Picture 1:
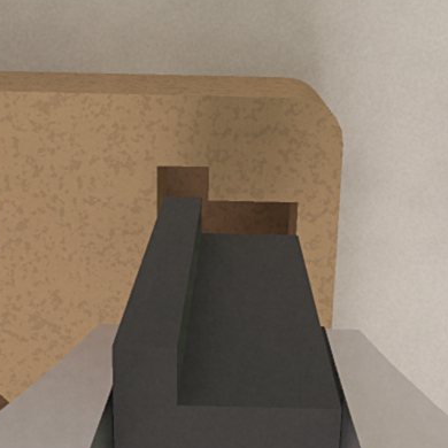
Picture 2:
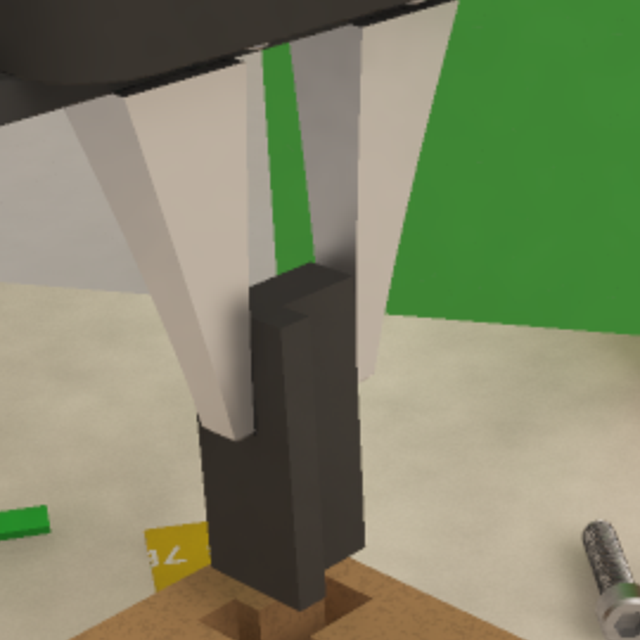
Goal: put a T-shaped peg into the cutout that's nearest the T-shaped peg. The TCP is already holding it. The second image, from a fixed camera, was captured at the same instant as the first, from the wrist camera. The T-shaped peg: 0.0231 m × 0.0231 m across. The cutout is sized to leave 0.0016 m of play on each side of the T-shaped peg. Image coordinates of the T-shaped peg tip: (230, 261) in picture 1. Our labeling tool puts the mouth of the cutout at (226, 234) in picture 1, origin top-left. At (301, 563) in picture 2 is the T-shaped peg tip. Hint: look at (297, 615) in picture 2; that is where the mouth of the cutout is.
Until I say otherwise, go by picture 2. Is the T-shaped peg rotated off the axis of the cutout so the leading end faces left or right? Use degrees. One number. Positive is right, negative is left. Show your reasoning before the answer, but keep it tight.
Leading end at (301, 563)
50 mm back along its center line: (284, 310)
If it were straight, that would be at (284, 311)
The difference has a component of 0.1 px left
At about 5.96 px/mm, that's 0.1 / 5.96 = 0.0 mm
Its back end leans asin(0.0 / 50) = 0° that way
Answer: 0
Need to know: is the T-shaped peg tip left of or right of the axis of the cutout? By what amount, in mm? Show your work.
Leading end at (301, 563), cutout at (297, 615)
Gap along the axis ≈ 11.4 mm
Pushed straight in, it lands at (304, 615)
Its miss has a component of 7.0 px right
Scale that way ≈ 5.43 px/mm
Offset = 7.0 / 5.43 = 1.3 mm
Answer: 1.3 mm right
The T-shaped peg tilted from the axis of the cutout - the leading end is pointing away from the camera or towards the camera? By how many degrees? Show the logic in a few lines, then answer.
If it were straight, the T-shaped peg would be seen about 59° from end-on
It's seen about 59° from end-on
Its back end leans 59 - 59 = 0°
Answer: 0°
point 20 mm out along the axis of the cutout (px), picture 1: (225, 275)
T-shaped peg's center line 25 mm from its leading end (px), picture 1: (229, 325)
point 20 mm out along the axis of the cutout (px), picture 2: (291, 522)
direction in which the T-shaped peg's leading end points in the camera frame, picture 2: [0.01, 0.88, 0.48]
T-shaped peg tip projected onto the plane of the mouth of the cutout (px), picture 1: (231, 239)
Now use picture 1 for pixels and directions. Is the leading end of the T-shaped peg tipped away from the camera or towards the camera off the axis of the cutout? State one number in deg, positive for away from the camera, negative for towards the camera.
0
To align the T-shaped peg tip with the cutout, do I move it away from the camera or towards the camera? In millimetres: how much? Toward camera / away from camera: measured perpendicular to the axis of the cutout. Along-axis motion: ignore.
1.0 mm towards
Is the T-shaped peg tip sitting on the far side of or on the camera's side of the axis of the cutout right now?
far side
